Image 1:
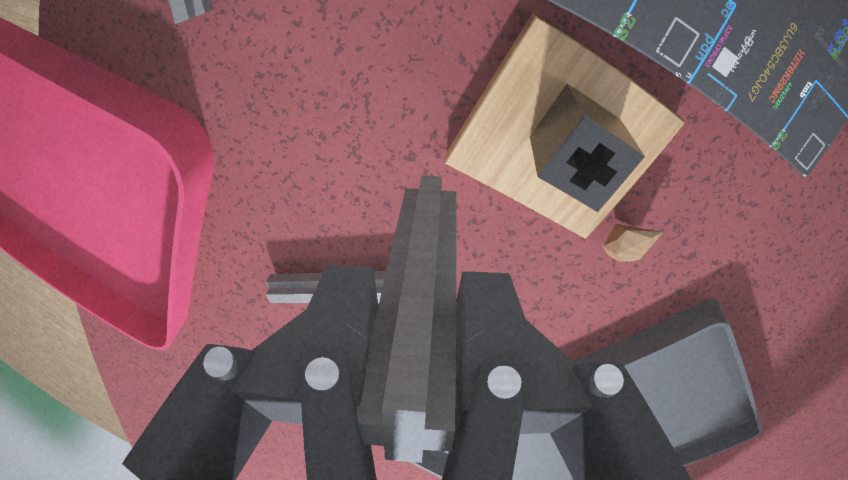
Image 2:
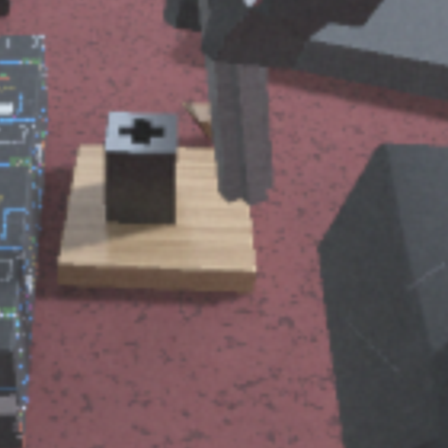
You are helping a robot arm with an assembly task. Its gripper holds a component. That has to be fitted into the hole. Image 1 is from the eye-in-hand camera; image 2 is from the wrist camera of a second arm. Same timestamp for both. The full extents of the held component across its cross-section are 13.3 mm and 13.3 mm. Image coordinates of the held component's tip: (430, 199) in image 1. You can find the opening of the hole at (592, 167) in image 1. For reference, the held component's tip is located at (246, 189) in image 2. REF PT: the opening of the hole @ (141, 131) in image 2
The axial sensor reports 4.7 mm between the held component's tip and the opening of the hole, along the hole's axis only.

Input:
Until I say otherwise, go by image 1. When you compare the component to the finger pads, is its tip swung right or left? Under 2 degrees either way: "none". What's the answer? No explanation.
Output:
Right
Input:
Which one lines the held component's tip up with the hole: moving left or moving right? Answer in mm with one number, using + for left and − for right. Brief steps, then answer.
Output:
Tip at (430, 199), hole at (592, 167)
Gap along the axis ≈ 4.7 mm
Pushed straight in, it lands at (432, 189)
Its miss has a component of 163.1 px left
Scale that way ≈ 3.76 px/mm
Offset = 163.1 / 3.76 = 43.4 mm
=> -43.4
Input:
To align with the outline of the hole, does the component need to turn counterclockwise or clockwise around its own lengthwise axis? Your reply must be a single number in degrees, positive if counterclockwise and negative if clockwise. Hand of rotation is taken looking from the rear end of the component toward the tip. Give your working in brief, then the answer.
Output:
Across its tip, its midline runs from (405, 197) to (455, 200)
Matched to the hole, that would run from (407, 188) to (452, 209)
So it's rolled about 25° counterclockwise
=> -25
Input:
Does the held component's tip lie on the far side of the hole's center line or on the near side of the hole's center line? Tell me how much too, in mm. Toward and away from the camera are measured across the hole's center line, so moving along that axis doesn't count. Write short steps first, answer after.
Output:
Image 1: tip at (430, 199), hole at (592, 167)
Image 2: tip at (246, 189), hole at (141, 131)
Let g be the gap along the axis, d the offset away from image 1's camera, and s the offset to the right in image 1
s ≈ -43.4 mm
In image 1 it looks -8.5 mm out along the axis: 0.51 g + 0.8 d + 0.31 s = -8.5
In image 2 it looks -15.1 mm out along the axis: 0.83 g + 0.32 d + 0.46 s = -15.1
Solving: g = 4.6 mm, d = 3.3 mm
=> 3.3 mm to the far side
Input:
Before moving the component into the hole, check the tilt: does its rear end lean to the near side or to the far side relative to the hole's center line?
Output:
Near side
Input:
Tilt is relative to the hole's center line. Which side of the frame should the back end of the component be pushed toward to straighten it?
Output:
Left
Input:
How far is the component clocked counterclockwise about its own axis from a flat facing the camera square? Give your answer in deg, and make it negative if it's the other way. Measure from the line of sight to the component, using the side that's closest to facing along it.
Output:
3
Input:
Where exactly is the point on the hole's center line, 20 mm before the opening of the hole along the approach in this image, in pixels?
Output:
(609, 209)
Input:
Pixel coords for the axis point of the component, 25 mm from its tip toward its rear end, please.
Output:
(424, 251)
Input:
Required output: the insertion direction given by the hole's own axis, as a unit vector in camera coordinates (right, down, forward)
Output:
[0.13, -0.61, 0.78]
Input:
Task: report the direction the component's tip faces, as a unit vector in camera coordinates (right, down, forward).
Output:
[0.06, -0.53, 0.85]
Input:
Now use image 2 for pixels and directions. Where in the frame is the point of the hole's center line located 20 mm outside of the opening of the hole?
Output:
(141, 73)
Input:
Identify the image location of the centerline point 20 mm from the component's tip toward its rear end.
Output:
(240, 125)
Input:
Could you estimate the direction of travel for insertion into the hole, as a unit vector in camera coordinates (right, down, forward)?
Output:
[0.03, 0.87, 0.50]
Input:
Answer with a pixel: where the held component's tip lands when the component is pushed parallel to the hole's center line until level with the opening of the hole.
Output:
(245, 204)
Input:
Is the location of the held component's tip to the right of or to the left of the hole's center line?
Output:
Right
